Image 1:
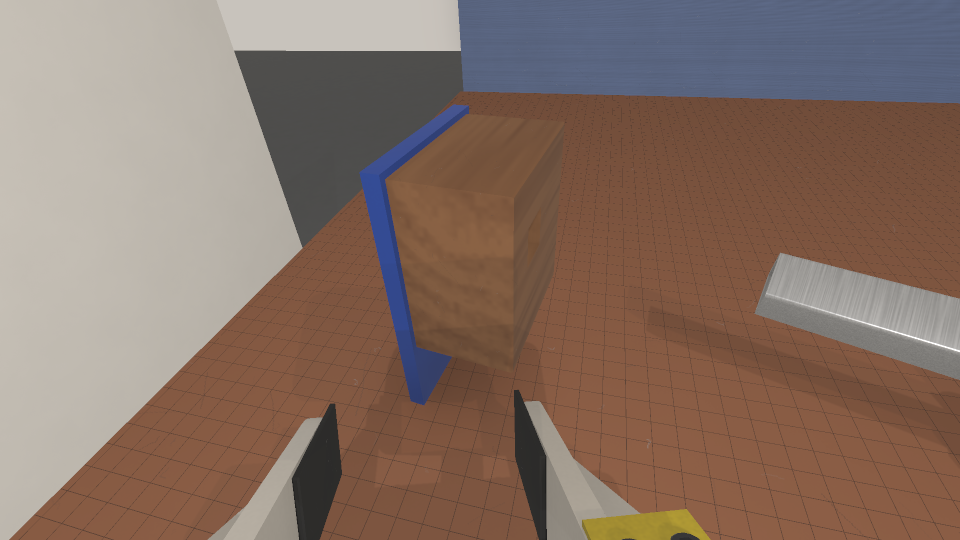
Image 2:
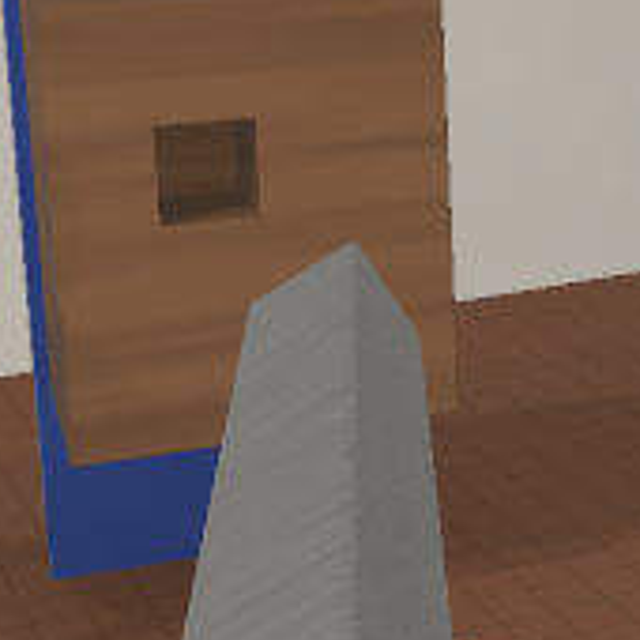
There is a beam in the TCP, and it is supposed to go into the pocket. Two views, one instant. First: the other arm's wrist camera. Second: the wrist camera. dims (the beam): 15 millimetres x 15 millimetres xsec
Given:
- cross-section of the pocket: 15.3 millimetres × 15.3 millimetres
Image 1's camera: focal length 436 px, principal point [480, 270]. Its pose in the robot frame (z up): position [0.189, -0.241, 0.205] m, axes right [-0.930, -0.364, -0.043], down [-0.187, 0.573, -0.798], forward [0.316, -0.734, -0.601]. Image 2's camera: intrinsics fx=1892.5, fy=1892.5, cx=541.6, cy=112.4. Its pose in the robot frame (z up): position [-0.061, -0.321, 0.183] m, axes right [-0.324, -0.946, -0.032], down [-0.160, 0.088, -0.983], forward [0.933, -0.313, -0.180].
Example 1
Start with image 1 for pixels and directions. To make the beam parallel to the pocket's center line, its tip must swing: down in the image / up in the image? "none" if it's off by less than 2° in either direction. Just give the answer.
Down
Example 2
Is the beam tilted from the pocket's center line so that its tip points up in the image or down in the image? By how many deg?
Up, 7.4°
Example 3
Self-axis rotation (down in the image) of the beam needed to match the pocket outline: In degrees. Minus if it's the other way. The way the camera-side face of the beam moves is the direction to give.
-29.4
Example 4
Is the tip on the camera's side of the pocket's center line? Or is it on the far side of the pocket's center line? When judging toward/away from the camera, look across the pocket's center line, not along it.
Far side
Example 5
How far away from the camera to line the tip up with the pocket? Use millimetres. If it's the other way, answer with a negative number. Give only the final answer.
-5.6
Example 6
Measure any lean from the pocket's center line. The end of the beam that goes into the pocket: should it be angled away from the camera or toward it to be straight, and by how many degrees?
Toward the camera, 11.2°
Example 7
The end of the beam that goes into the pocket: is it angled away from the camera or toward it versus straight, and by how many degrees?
Away from the camera, 11.2°
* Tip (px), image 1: [766, 284]
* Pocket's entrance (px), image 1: [534, 237]
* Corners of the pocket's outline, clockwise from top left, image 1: [541, 206], [539, 244], [527, 268], [528, 229]
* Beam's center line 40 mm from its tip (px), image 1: [945, 335]
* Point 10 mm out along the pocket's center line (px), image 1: [563, 242]
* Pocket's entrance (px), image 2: [207, 172]
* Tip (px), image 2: [335, 325]
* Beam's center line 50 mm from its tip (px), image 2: [328, 481]
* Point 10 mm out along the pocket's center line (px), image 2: [218, 184]
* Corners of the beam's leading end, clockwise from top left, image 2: [245, 306], [355, 239], [423, 343], [315, 410]
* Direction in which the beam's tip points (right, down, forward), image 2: [-0.10, -0.17, 0.98]
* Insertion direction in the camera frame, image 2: [-0.32, -0.16, 0.93]
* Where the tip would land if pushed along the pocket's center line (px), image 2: [232, 202]
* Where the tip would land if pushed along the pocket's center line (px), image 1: [536, 244]
